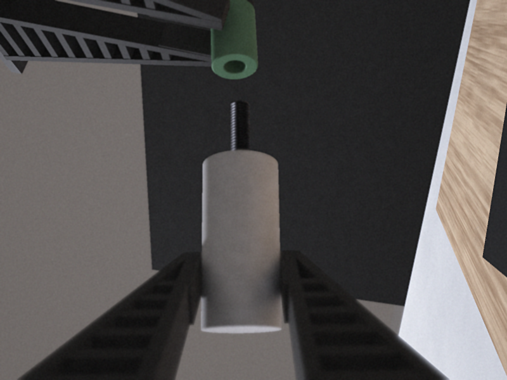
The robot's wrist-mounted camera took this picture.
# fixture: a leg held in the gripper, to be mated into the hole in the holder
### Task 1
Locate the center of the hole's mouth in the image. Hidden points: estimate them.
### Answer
(234, 67)

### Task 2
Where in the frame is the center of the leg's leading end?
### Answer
(240, 104)

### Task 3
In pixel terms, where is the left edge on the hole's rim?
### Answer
(223, 67)

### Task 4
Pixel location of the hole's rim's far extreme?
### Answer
(235, 73)

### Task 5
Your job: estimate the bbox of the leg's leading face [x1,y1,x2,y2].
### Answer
[230, 99, 249, 109]

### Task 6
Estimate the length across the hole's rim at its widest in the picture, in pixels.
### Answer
22

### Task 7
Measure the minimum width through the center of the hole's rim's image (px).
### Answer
13

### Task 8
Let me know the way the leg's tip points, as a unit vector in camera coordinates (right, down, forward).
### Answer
[-0.01, -0.94, 0.34]

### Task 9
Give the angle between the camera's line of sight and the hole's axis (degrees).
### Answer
56

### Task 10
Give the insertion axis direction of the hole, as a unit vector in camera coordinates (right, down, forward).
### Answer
[-0.05, -0.94, 0.34]

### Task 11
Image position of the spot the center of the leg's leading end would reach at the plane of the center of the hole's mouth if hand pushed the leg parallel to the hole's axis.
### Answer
(238, 62)

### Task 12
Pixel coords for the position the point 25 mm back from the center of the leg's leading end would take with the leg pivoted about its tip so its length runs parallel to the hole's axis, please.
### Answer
(243, 179)

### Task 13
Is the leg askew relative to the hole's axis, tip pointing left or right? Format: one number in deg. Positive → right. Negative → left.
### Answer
2

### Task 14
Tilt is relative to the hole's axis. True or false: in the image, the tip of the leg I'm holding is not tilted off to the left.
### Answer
True

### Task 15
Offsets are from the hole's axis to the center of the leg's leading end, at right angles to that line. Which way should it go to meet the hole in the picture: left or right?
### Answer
Left

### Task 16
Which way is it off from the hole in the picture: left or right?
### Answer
Right

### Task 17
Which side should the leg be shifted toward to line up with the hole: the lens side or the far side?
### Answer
the far side

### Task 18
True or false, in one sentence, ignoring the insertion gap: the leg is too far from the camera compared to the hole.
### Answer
False, it is not too far from the camera.
